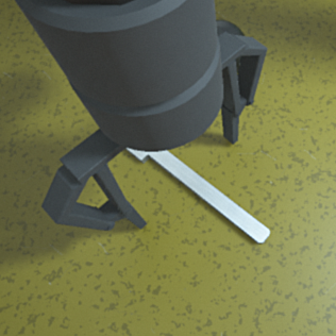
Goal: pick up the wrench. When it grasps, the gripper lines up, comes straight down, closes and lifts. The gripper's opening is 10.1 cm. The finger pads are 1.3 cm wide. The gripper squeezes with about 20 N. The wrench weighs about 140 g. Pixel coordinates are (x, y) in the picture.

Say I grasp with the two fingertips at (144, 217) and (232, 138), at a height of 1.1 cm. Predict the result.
The fingers miss it, and close on air.
